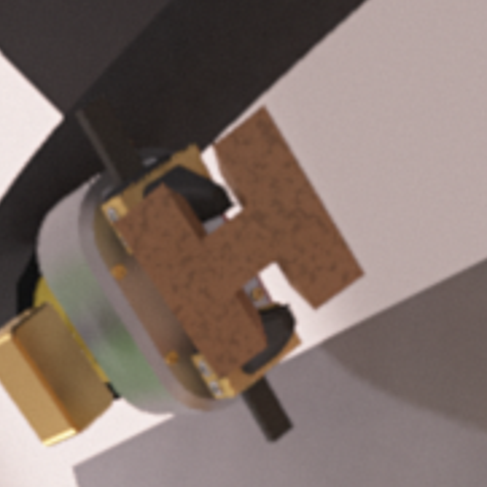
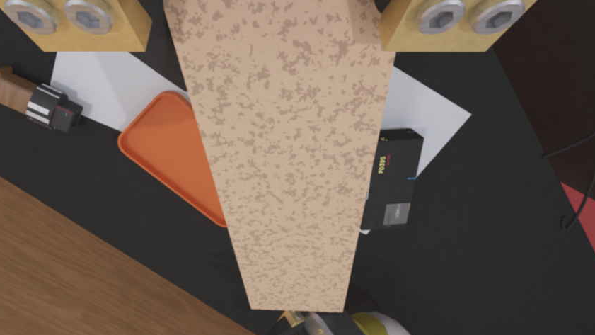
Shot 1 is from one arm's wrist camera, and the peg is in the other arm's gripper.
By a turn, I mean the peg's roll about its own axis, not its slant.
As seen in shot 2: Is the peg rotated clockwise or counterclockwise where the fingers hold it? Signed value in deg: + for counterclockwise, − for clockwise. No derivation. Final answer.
-4.0

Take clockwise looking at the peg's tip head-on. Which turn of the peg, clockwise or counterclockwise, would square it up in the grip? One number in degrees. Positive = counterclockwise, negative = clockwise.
-4.0

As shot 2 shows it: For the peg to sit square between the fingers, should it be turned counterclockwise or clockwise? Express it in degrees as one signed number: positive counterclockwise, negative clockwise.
+4.0

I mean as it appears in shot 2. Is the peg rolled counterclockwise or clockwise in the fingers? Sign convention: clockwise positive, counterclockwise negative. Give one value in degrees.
+4.0
